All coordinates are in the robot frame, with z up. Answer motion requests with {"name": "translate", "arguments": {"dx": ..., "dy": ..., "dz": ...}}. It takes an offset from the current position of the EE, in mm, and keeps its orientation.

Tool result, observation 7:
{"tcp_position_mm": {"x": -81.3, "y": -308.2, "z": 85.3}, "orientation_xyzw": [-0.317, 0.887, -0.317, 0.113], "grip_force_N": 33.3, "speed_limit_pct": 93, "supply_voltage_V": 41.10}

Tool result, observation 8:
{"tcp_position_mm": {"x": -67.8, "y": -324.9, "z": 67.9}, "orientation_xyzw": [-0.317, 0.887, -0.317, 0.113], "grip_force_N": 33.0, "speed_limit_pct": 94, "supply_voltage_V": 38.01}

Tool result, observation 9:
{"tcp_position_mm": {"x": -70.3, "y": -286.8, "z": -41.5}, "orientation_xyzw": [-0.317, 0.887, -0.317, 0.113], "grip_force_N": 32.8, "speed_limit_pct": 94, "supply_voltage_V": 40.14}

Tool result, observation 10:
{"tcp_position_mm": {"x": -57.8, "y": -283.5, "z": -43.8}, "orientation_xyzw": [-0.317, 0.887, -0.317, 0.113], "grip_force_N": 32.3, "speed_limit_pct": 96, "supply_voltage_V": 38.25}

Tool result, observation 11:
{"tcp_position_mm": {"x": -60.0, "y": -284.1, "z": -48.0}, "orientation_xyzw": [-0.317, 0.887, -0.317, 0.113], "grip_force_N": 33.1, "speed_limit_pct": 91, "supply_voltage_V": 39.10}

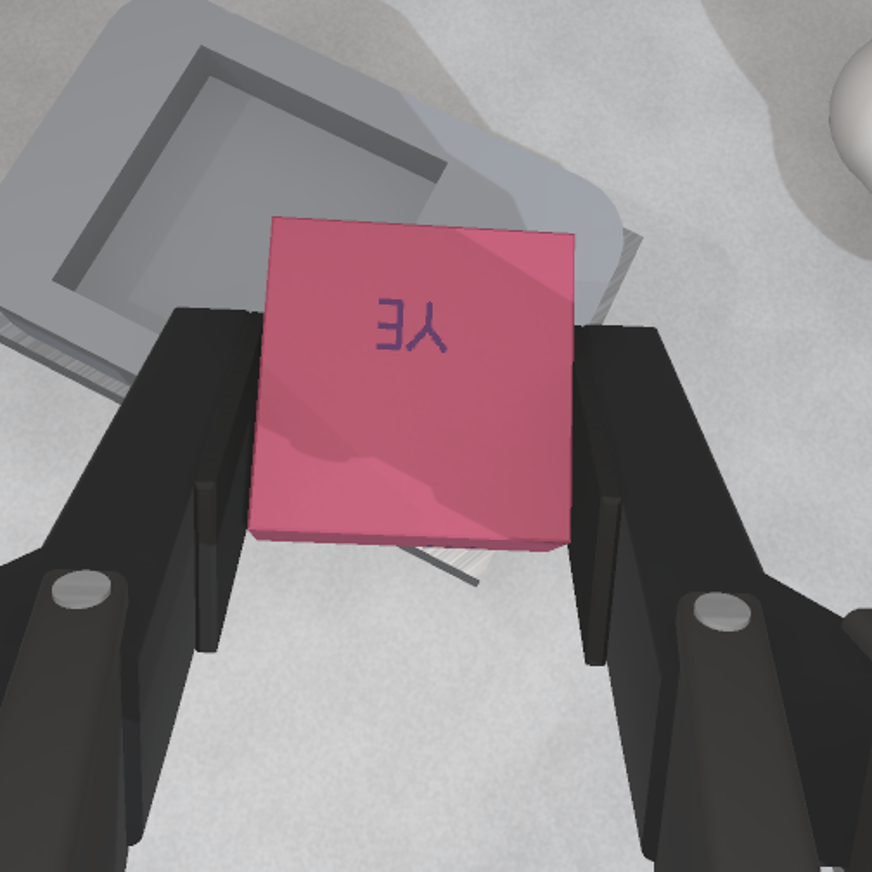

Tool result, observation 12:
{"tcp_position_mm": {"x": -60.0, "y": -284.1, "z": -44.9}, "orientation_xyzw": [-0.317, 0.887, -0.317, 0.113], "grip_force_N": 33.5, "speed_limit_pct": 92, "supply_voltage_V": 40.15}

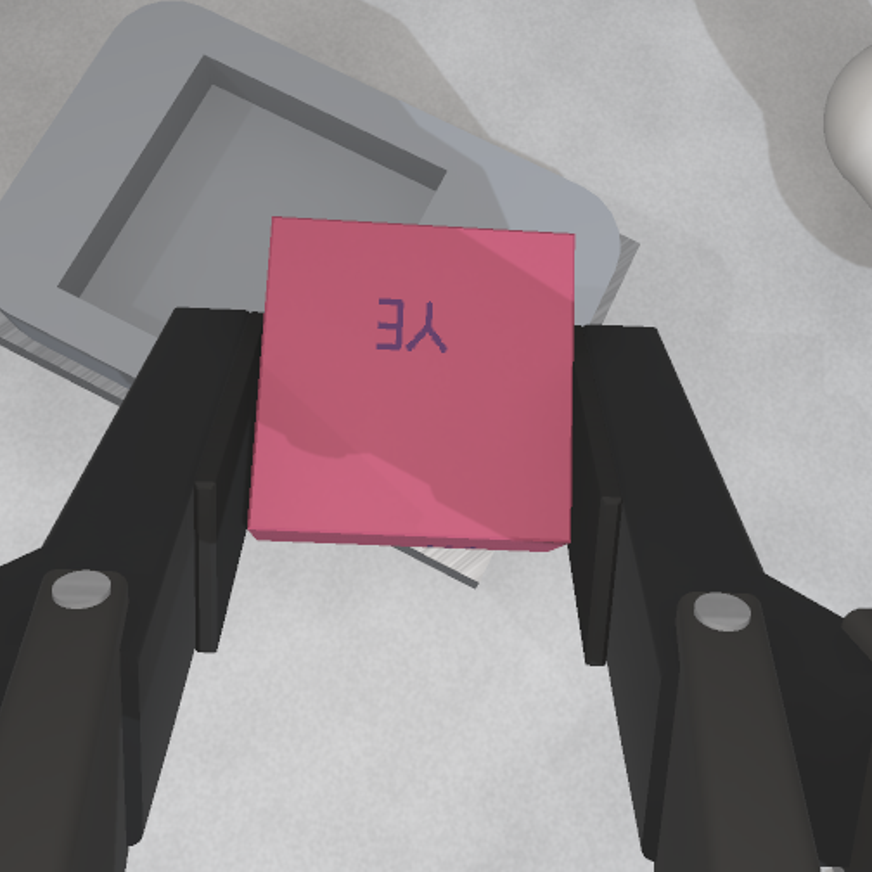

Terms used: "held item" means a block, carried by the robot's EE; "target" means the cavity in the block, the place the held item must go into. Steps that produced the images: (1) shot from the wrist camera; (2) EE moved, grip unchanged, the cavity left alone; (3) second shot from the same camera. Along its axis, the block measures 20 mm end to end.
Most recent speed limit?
92%
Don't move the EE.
{"name": "translate", "arguments": {"dx": 0.0, "dy": 0.0, "dz": 0.0}}
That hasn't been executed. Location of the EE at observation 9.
{"x": -70.3, "y": -286.8, "z": -41.5}
